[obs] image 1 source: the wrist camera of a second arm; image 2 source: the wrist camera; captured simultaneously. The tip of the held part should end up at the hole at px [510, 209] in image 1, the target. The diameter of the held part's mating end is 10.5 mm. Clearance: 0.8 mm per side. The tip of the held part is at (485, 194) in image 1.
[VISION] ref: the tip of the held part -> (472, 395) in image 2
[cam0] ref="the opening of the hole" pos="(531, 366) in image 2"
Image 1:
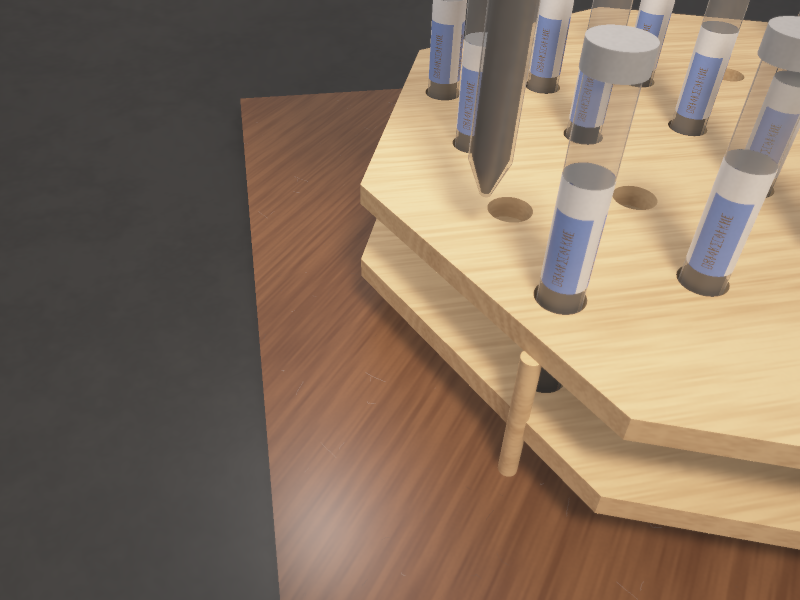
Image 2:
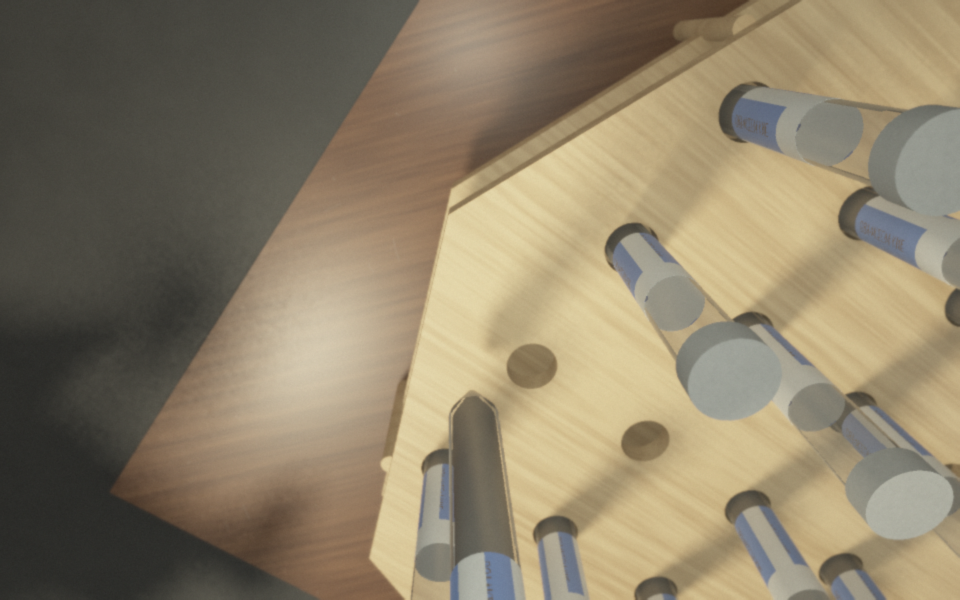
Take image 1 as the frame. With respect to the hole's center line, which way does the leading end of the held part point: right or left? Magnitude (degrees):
left, 0.9°

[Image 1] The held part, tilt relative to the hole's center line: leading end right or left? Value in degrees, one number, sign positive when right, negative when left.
-0.9

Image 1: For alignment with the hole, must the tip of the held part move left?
no

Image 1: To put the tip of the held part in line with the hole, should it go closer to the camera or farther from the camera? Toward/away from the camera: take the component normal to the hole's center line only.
farther

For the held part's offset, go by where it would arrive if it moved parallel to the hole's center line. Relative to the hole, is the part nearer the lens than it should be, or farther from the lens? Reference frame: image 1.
Nearer

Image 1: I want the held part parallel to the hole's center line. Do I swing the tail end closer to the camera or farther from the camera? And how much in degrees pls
closer, 1.8°

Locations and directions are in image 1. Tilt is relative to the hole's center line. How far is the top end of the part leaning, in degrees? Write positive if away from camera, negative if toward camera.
+1.8°
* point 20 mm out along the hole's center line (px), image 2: (540, 411)
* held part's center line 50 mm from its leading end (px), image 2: (485, 566)
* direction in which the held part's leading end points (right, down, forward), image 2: [-0.04, -0.37, 0.93]
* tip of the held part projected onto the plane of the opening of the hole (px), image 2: (471, 370)
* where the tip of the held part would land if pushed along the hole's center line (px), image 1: (480, 233)

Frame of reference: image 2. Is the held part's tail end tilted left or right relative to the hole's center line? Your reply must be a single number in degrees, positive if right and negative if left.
2.1

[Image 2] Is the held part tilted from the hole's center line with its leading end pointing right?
no

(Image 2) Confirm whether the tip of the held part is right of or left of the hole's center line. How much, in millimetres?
left, 14.3 mm
